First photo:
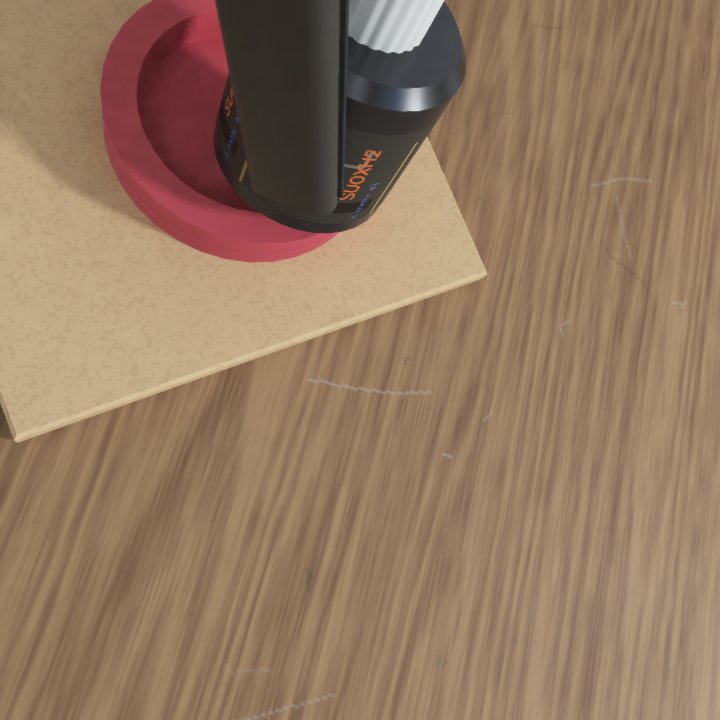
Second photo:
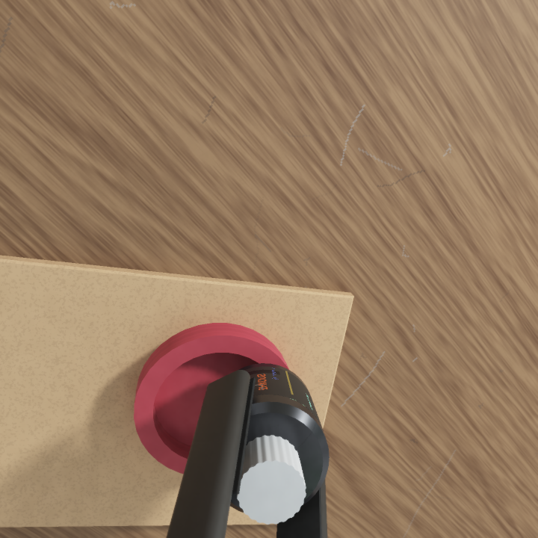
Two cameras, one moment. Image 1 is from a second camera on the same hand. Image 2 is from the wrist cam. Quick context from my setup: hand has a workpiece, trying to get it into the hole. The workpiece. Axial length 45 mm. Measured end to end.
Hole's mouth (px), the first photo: (253, 108)
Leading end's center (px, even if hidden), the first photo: (300, 164)
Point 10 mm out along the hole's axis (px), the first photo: (263, 75)
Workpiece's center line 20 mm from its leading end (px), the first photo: (339, 80)
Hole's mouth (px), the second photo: (218, 409)
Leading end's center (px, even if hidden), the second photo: (262, 408)
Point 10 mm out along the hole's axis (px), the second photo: (220, 428)
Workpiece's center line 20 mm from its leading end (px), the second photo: (265, 439)
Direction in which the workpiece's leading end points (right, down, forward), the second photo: [-0.06, -0.14, 0.99]
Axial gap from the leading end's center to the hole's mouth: 3 mm
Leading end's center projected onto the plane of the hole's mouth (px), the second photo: (261, 403)
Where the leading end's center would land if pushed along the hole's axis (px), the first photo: (296, 172)
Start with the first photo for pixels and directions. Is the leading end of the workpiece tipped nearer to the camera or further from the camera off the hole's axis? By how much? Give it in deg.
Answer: Nearer, 12°
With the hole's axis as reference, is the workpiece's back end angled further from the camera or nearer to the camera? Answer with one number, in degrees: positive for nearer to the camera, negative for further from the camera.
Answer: -12
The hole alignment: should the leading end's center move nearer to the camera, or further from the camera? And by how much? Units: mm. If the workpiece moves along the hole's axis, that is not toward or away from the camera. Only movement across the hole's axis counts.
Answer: Further, 9 mm
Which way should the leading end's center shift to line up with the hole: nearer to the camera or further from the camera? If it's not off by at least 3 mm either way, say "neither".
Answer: Further
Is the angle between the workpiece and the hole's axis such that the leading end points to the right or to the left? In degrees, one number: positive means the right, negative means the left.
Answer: 0
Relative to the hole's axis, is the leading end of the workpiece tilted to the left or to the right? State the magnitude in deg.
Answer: 0°
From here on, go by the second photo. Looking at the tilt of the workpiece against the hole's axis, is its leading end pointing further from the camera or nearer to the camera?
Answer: Further
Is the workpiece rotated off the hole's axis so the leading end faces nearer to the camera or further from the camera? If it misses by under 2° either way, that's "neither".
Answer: Further
